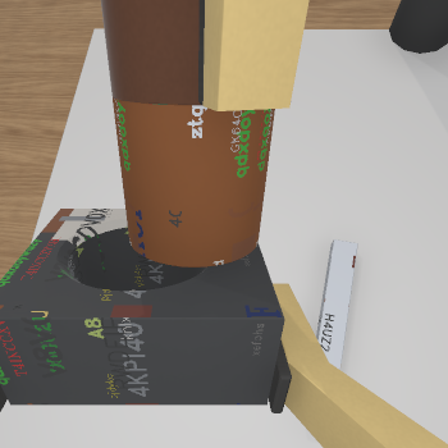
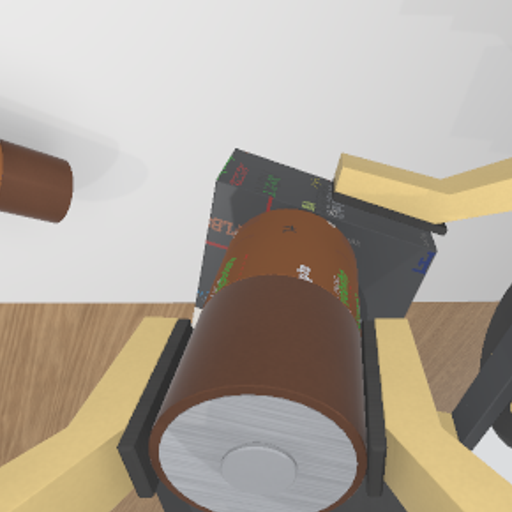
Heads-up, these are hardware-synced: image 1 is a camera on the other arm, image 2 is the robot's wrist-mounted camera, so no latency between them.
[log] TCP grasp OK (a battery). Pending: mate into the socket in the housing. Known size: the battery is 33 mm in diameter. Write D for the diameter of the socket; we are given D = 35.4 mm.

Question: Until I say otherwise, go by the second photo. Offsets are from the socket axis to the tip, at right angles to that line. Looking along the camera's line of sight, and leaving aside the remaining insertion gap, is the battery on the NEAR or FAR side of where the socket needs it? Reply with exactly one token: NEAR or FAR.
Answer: NEAR

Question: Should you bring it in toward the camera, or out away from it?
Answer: Out away from it

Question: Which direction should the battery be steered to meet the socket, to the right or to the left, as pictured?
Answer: It should be steered to the right.

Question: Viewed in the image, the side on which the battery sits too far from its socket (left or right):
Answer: Left
